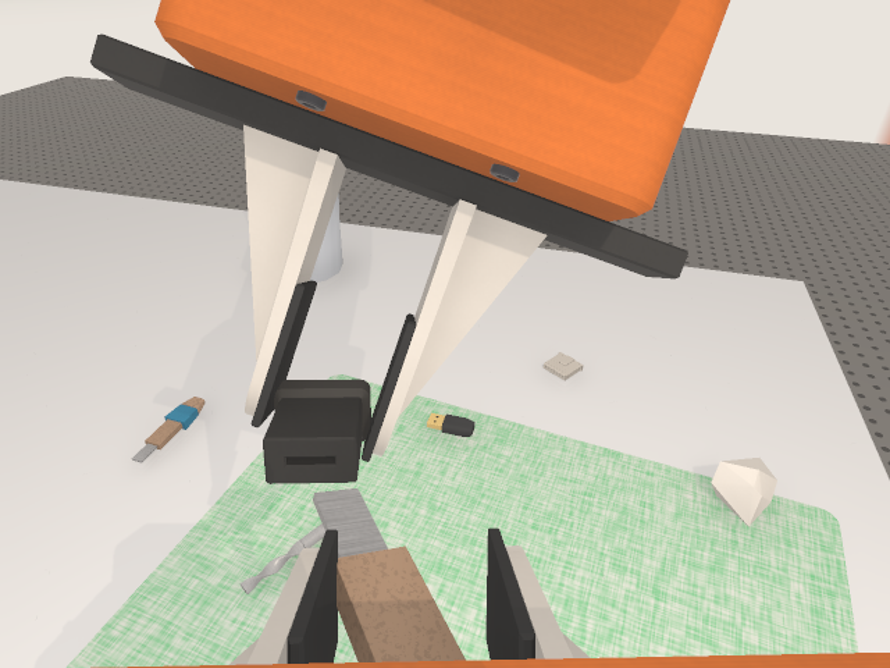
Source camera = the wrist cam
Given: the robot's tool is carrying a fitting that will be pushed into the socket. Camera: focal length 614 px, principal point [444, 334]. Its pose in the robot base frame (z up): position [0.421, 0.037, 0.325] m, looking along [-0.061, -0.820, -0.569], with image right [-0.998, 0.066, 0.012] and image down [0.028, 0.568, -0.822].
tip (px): [335, 493]
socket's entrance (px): [310, 461]
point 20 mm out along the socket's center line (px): [291, 532]
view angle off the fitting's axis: 49.2°
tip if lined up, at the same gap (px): [307, 471]
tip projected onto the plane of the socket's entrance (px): [337, 483]
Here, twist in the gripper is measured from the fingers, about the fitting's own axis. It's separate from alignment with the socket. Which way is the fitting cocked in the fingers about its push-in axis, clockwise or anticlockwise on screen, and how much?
clockwise, 17.4°
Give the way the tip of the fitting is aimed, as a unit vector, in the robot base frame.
[0.39, -0.92, -0.01]
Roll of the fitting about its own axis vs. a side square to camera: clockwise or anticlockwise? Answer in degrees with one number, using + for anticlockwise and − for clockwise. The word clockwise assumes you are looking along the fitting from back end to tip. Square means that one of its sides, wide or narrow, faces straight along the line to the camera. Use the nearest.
-30.0
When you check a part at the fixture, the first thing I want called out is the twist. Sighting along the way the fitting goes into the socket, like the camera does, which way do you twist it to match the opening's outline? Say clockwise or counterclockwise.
counterclockwise
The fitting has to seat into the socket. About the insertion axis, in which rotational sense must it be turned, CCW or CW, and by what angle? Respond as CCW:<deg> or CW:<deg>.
CCW:14.1
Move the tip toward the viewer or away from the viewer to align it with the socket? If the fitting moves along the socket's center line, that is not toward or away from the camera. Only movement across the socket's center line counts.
toward
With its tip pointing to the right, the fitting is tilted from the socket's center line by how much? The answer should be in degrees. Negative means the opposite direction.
-26.0
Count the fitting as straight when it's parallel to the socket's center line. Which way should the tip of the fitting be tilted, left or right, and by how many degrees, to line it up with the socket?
Right, 26.0 degrees
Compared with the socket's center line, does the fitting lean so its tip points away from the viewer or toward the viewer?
toward
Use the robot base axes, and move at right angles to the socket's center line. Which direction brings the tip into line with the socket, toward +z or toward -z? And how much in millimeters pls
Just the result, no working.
4.5 mm +z
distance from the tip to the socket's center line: 6.4 mm
